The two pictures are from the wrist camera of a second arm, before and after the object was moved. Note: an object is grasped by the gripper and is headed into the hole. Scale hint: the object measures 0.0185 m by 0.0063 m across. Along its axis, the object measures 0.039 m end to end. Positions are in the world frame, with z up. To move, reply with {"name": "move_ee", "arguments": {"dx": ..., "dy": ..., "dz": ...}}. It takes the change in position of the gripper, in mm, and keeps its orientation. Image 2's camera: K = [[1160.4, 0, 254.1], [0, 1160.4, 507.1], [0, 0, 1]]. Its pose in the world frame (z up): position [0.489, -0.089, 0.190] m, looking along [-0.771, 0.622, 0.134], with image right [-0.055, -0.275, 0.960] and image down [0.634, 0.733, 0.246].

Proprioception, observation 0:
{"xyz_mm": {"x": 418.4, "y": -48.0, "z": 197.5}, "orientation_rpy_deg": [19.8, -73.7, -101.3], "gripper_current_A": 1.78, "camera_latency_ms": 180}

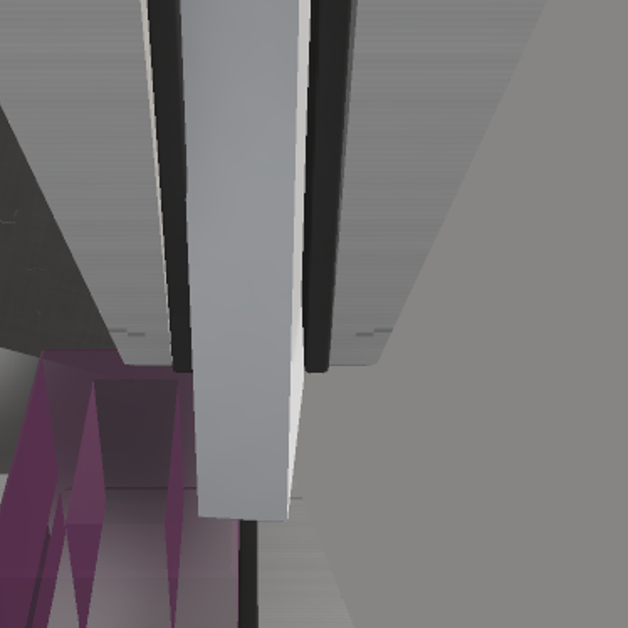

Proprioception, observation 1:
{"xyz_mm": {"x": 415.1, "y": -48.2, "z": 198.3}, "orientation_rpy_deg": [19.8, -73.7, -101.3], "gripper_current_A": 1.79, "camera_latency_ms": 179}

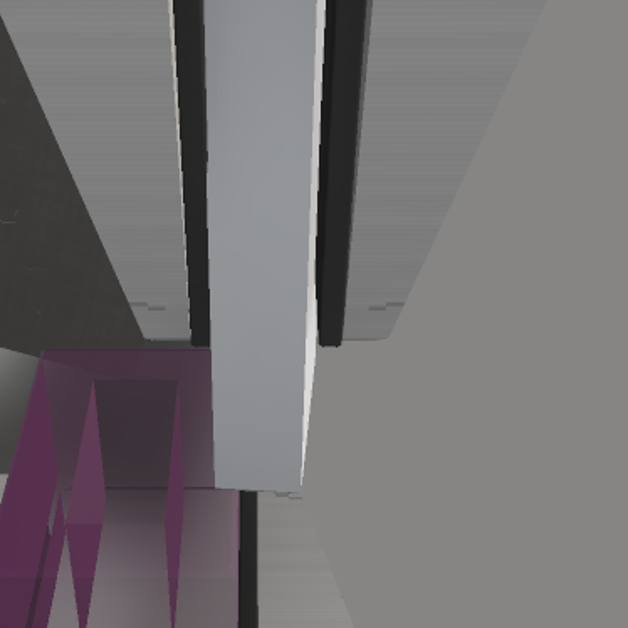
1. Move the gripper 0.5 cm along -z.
{"name": "move_ee", "arguments": {"dx": 0.0, "dy": 0.0, "dz": -5.0}}
